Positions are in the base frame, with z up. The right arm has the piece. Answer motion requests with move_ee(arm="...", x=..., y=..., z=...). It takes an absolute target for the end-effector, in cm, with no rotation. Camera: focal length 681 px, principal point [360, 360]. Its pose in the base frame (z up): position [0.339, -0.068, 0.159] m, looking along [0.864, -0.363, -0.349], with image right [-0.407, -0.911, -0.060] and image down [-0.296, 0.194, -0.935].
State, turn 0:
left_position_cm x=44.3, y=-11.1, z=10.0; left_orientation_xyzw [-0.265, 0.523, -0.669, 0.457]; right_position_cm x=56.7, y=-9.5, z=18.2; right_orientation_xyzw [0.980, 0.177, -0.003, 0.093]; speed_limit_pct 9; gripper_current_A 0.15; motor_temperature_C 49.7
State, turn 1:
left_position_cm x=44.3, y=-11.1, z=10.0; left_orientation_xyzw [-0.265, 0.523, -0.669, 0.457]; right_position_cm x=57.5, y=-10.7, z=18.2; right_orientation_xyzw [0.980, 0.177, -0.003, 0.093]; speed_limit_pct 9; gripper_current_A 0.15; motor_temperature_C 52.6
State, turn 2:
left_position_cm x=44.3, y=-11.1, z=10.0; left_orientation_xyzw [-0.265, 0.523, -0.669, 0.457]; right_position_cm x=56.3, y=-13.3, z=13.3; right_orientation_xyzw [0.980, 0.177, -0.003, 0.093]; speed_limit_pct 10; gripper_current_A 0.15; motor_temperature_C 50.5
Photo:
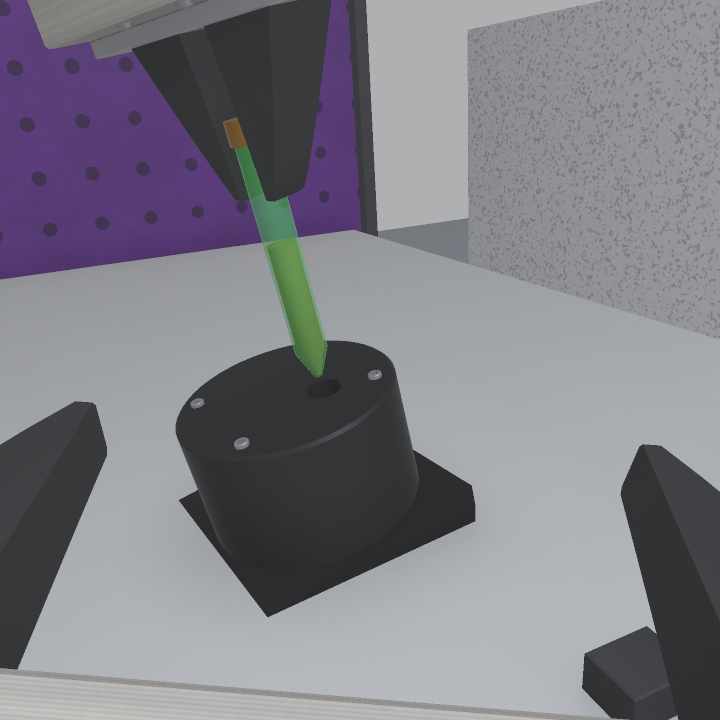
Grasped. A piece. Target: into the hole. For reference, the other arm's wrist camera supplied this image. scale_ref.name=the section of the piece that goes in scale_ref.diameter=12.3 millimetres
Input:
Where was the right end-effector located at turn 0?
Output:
x=56.7, y=-9.5, z=18.2
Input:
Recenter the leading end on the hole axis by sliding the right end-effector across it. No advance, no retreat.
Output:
move_ee(arm="right", x=56.3, y=-13.3, z=13.3)
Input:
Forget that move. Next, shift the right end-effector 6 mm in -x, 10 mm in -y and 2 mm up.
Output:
move_ee(arm="right", x=55.7, y=-14.3, z=13.5)
